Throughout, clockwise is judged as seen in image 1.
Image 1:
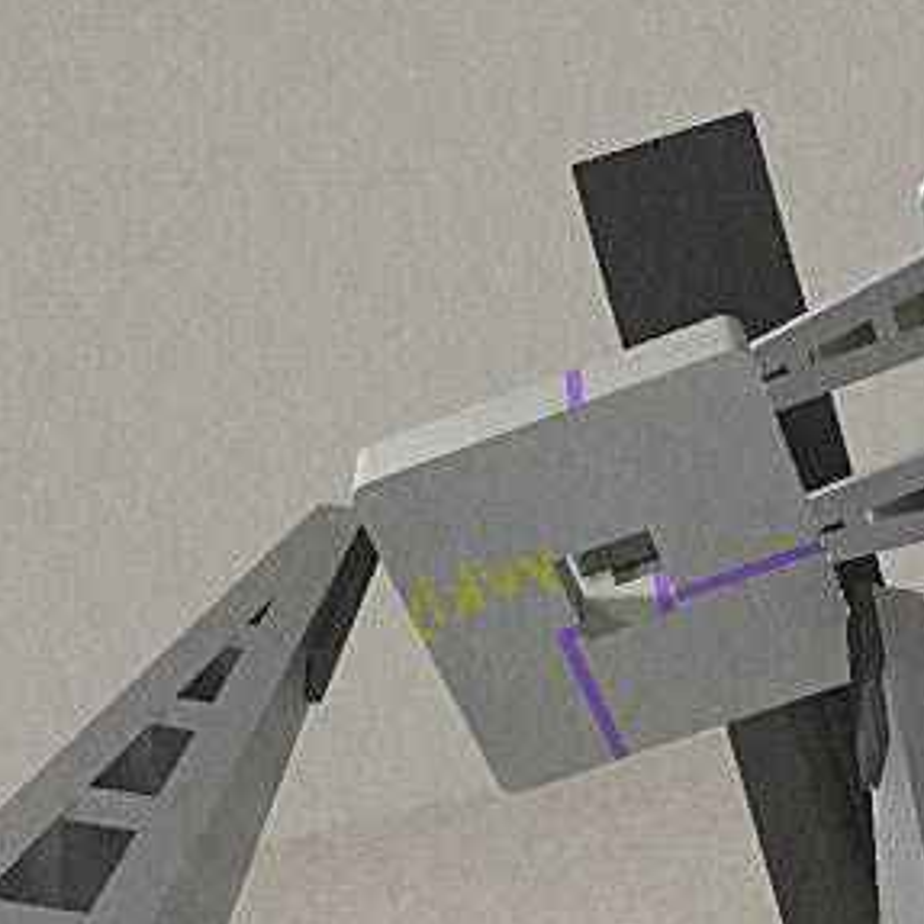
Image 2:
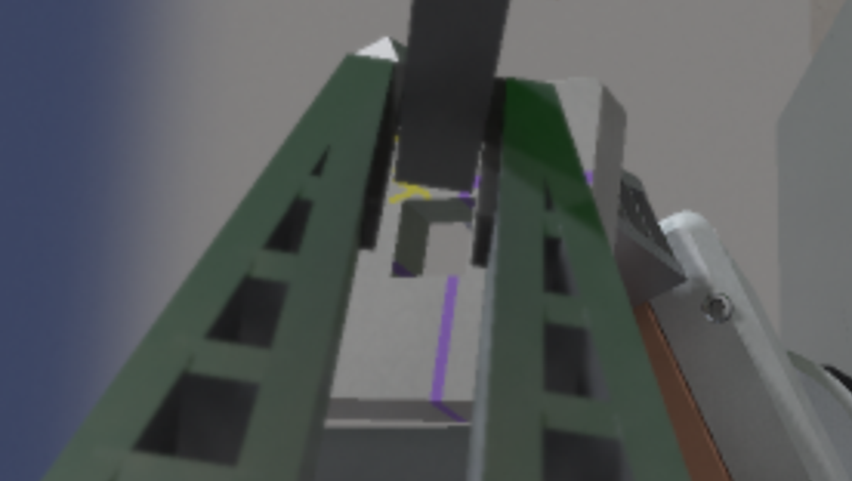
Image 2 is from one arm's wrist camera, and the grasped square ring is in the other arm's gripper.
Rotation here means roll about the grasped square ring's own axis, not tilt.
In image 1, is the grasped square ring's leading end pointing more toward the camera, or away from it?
Away
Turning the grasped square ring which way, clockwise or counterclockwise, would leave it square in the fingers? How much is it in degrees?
28° clockwise
